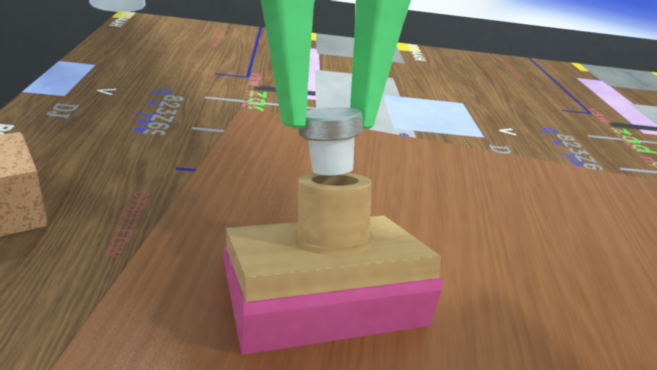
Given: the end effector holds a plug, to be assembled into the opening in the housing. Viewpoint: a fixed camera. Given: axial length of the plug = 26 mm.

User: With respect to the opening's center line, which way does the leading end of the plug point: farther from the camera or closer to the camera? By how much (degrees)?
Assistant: farther, 3.9°
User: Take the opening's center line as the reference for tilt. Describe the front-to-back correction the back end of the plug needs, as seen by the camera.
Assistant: Leaning away from the camera
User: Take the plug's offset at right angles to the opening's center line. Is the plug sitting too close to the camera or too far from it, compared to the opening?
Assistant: Too far
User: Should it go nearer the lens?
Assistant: Yes
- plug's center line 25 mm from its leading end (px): (329, 114)
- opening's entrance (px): (335, 179)
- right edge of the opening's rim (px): (358, 180)
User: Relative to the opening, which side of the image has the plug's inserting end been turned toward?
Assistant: Right
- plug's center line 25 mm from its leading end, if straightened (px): (334, 113)
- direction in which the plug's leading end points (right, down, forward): [0.05, 0.95, 0.30]
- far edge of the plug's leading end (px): (332, 163)
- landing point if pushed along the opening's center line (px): (332, 177)
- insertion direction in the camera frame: [-0.02, 0.97, 0.24]
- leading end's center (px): (332, 169)
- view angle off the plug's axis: 73.9°
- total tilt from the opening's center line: 5.8°
